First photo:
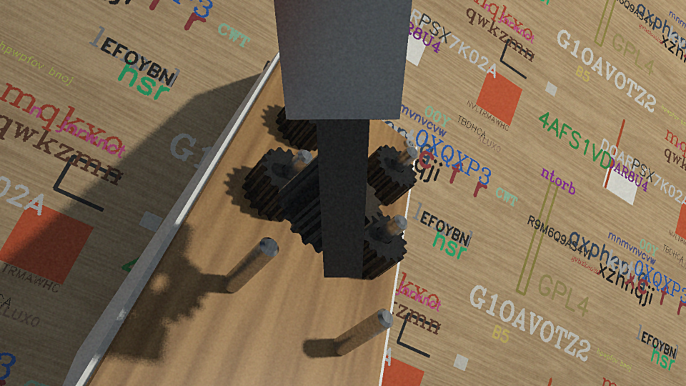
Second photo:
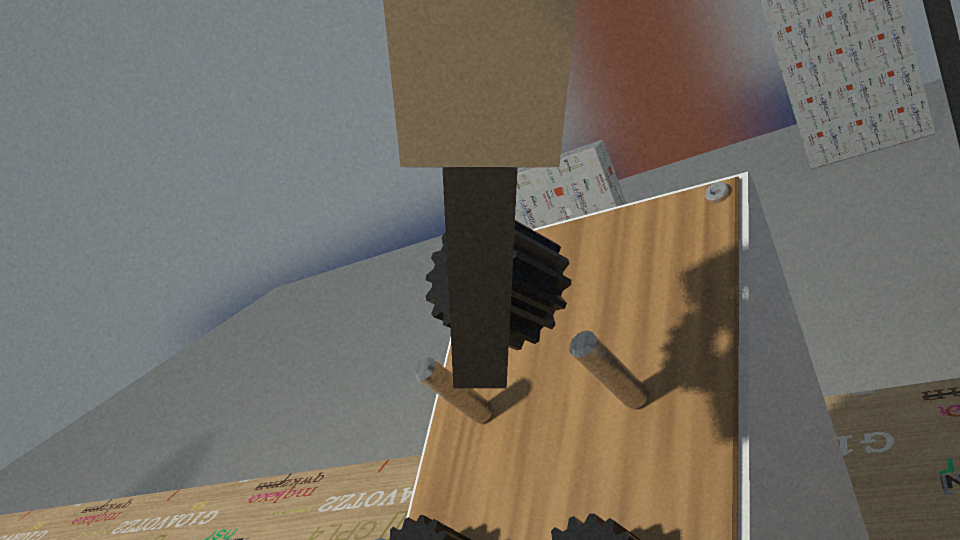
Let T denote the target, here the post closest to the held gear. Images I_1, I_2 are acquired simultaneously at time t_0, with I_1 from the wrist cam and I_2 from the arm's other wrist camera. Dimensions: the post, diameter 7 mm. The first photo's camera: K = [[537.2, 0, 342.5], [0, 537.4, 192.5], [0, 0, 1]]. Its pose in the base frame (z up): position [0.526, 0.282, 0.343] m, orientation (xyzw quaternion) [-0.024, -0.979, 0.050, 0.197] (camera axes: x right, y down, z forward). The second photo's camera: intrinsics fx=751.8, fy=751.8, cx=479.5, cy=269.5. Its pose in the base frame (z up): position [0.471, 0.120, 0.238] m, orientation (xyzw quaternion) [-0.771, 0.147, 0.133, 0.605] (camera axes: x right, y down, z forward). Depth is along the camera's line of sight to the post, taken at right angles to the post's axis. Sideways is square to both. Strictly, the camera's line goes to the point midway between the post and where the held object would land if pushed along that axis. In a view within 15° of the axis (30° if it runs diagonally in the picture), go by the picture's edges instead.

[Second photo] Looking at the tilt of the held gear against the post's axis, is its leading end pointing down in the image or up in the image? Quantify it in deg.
14° up
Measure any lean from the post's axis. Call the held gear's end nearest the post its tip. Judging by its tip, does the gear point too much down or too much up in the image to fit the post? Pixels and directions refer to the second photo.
up
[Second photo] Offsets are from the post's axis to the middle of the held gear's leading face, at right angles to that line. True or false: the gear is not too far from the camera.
False
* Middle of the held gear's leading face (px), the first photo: [311, 219]
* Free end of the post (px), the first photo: [271, 244]
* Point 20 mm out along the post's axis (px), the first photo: [304, 212]
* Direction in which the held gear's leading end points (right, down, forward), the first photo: [-0.69, 0.59, 0.42]
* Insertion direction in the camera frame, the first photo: [-0.57, 0.53, 0.62]
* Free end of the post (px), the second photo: [580, 341]
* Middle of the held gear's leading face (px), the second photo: [523, 292]
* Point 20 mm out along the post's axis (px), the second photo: [534, 295]
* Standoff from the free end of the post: 20.3 mm
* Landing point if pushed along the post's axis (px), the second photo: [571, 338]
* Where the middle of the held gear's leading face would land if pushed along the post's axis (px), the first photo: [276, 251]
